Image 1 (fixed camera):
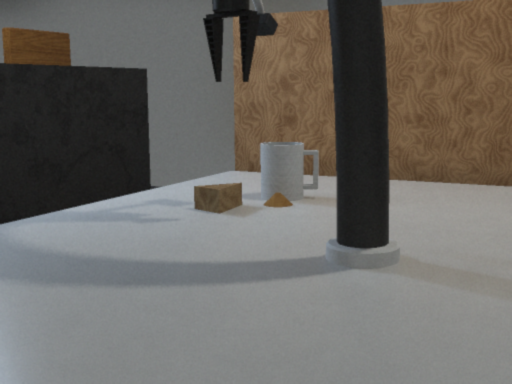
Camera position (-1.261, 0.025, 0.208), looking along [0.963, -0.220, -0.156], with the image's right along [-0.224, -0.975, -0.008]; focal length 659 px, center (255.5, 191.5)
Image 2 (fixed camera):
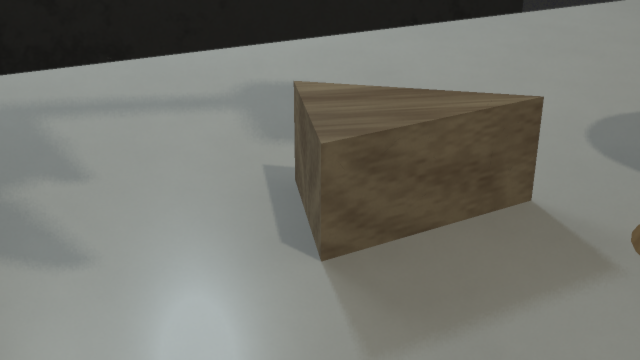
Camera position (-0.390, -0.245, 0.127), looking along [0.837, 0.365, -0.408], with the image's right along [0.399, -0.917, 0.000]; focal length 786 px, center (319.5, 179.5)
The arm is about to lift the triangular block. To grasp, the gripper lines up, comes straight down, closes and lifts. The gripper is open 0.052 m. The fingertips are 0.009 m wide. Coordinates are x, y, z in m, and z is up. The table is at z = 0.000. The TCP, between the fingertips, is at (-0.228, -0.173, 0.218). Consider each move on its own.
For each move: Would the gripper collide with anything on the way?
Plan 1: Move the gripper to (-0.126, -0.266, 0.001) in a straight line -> Yes.
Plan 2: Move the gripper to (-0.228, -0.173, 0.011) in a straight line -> No.
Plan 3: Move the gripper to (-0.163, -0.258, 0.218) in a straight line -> No.
